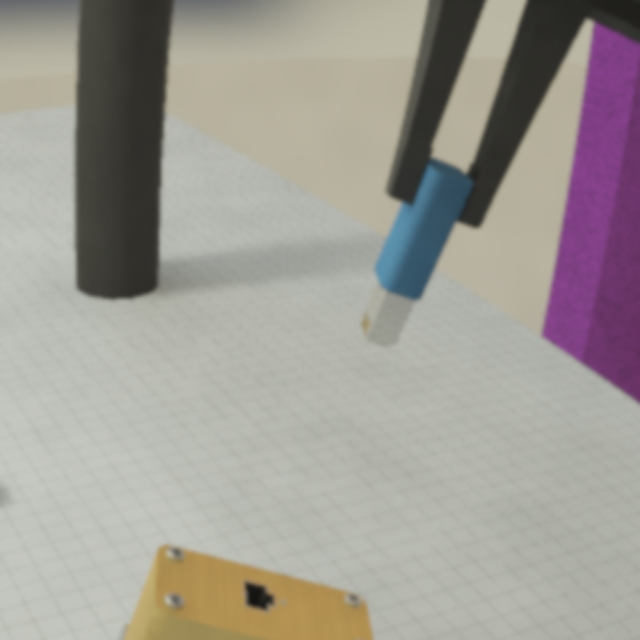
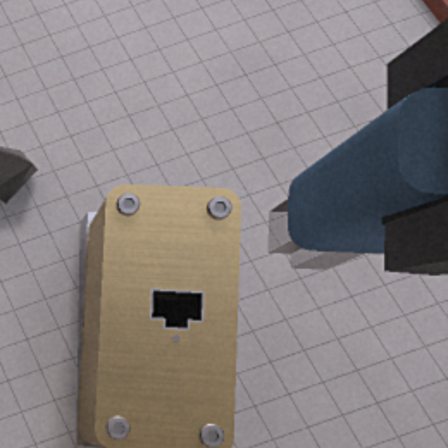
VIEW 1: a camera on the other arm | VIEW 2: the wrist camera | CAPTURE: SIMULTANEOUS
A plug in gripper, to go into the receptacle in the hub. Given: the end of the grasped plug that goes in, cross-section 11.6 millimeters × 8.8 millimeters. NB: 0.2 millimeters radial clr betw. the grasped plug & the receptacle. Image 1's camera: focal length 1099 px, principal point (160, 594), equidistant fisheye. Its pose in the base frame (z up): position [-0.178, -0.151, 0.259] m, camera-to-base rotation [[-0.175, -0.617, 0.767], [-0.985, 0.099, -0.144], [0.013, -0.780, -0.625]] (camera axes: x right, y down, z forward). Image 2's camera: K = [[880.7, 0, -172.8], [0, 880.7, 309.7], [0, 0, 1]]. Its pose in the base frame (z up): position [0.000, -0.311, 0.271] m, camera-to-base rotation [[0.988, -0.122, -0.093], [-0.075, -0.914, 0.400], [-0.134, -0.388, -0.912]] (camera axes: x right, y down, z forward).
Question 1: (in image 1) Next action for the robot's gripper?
It's lined up and straight, so slide it straight in.
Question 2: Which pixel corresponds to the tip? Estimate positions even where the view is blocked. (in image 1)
(373, 335)
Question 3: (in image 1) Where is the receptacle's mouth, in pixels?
(256, 596)
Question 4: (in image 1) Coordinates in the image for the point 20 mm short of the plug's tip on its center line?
(404, 267)
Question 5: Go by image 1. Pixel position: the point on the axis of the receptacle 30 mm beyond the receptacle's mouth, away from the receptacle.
(292, 517)
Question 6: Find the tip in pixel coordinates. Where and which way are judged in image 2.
(307, 234)
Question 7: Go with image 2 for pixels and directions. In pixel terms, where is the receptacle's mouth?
(177, 305)
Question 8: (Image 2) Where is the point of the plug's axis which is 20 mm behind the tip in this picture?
(364, 204)
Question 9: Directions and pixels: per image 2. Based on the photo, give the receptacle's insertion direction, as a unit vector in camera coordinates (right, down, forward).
[0.16, 0.12, 0.98]
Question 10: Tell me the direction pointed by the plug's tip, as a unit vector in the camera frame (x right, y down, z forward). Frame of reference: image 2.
[0.16, 0.11, 0.98]
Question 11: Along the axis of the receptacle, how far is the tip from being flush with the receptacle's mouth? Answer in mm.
89.7 mm
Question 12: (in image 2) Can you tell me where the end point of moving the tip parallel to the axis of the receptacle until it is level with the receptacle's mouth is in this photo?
(177, 305)
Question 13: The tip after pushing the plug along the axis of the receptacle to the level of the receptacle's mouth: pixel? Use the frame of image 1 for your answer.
(256, 596)
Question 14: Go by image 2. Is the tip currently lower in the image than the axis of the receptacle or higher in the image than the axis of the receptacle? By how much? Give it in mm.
0.0 mm
